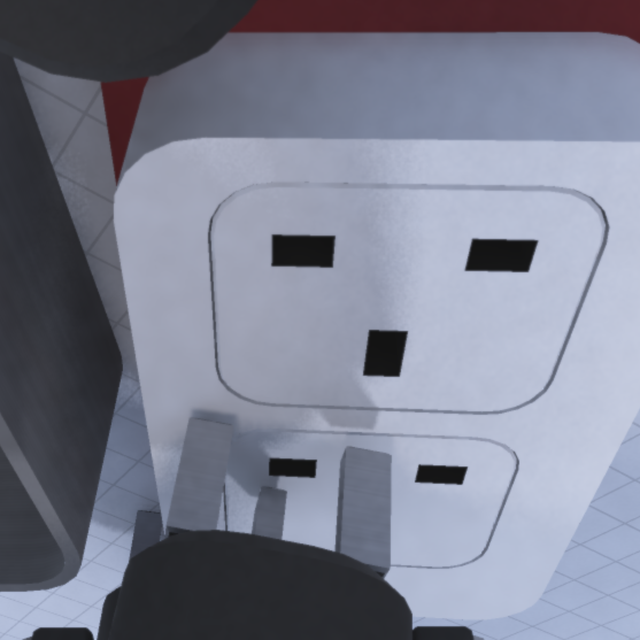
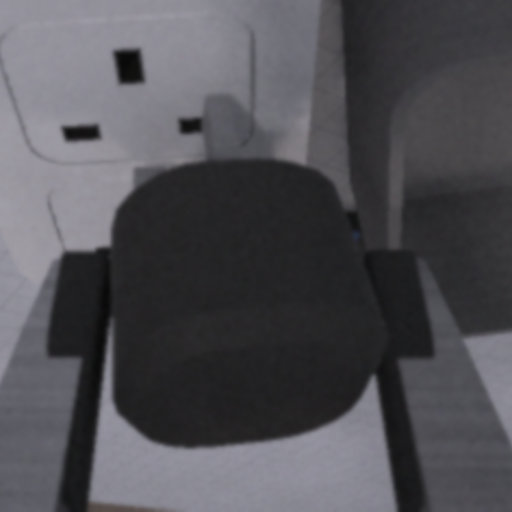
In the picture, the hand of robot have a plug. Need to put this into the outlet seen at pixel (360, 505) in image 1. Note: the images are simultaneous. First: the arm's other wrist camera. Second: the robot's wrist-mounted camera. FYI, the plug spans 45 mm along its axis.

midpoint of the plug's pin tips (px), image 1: (277, 474)
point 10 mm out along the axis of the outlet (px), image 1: (364, 564)
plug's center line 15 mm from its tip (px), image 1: (266, 570)
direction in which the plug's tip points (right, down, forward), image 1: [0.16, -0.73, 0.67]
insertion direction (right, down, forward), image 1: [0.08, -0.69, 0.71]
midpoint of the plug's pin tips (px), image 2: (209, 136)
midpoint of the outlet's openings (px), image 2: (134, 96)
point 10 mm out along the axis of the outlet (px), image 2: (132, 141)
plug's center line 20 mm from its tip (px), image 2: (225, 230)
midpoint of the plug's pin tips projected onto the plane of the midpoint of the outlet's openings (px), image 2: (209, 128)
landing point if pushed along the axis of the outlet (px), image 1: (278, 463)

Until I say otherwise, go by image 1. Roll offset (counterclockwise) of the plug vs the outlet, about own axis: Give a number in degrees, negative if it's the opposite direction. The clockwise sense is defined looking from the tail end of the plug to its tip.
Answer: -8

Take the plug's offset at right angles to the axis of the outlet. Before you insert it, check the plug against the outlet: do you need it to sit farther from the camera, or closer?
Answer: Farther

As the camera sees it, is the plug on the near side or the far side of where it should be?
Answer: the near side

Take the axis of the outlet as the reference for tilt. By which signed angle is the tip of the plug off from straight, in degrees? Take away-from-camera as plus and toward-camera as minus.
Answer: -3°

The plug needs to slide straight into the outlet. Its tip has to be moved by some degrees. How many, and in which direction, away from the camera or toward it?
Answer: 3 degrees, away from the camera.

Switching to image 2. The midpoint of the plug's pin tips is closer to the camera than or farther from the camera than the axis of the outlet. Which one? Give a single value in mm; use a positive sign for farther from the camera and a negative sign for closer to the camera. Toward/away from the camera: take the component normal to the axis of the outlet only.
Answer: 10

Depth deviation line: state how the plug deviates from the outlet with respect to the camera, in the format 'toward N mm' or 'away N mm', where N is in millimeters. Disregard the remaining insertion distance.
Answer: away 10 mm

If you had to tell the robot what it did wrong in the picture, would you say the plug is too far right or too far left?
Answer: I'd say it's too far right.

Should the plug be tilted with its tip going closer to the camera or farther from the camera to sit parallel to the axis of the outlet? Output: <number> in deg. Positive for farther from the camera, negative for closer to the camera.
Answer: -3

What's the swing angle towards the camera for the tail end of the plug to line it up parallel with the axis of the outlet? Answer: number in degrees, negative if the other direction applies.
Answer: -3
